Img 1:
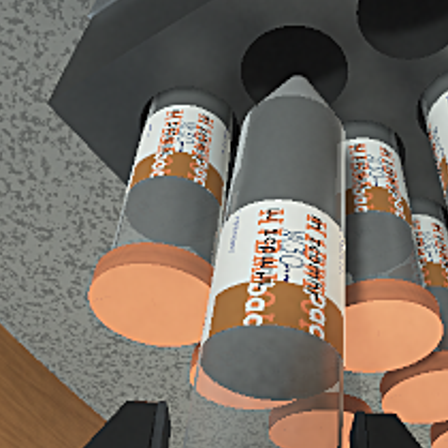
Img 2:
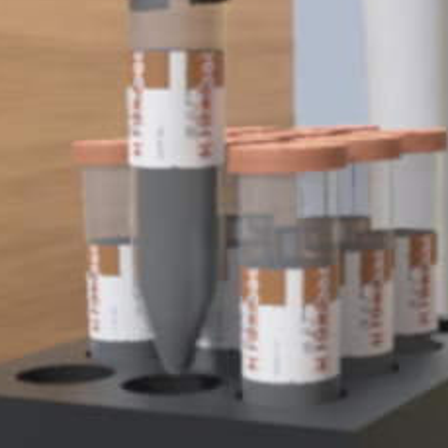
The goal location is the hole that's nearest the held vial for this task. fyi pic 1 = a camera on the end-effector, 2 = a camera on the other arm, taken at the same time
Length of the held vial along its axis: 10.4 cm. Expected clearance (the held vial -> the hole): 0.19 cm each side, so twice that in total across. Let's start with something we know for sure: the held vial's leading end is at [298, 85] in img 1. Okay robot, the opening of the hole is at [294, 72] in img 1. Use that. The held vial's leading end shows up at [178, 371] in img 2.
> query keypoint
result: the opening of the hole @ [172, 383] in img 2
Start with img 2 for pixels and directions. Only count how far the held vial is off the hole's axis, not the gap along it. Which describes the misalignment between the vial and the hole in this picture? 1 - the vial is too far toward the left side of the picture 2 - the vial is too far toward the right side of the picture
2

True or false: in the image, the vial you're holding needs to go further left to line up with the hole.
True

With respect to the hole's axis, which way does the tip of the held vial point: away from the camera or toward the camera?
Away

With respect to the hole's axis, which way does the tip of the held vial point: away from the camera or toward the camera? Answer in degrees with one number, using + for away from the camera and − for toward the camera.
3

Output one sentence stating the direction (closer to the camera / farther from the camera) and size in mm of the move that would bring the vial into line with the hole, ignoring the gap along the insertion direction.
Move it 1.7 mm closer to the camera.

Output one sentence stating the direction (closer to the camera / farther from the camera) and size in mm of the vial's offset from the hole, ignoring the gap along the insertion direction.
The vial is 1.7 mm farther from the camera.

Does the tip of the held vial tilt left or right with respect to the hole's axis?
Left

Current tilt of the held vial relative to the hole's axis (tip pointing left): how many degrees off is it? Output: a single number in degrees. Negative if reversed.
2
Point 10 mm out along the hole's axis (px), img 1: [294, 96]
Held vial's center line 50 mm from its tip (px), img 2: [177, 168]
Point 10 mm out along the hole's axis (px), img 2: [171, 343]
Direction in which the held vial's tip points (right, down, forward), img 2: [0.01, 0.95, 0.30]
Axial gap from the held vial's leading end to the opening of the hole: 2.6 mm
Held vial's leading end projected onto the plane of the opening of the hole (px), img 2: [178, 382]
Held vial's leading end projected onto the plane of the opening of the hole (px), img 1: [297, 79]
